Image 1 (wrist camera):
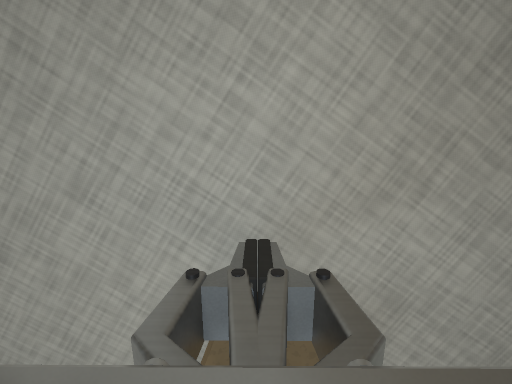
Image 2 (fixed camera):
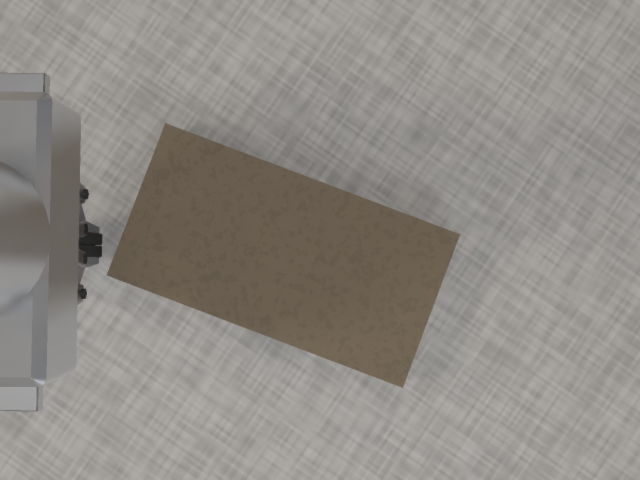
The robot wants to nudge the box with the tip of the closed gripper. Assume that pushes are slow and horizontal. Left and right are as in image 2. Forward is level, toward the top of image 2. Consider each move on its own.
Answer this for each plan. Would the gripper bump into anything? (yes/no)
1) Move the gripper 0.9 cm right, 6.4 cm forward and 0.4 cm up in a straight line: no
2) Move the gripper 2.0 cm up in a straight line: no
